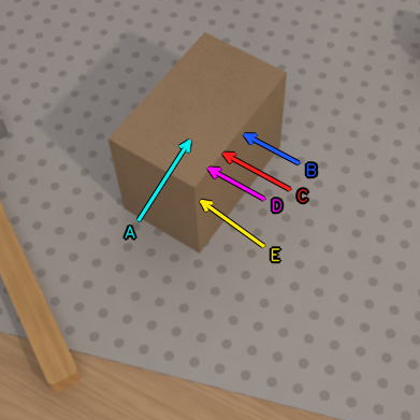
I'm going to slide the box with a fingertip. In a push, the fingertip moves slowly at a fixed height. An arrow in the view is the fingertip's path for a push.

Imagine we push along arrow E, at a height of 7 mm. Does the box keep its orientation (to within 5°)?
No
